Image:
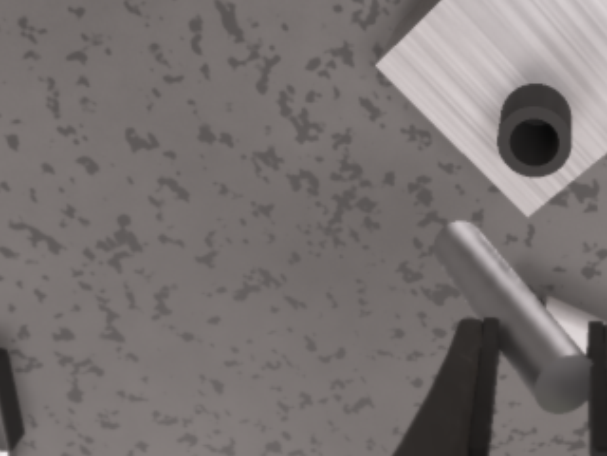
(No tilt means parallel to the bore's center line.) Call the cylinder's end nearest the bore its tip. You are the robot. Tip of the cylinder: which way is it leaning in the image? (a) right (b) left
b

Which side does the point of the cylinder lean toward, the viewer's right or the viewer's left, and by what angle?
The viewer's left, 22°

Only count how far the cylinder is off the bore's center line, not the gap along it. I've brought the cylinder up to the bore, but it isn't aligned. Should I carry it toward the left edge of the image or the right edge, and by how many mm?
The right edge, 12.1 mm

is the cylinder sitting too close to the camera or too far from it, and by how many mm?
too far from the camera, 12.1 mm

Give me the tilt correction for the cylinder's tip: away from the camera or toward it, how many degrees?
Toward the camera, 8°
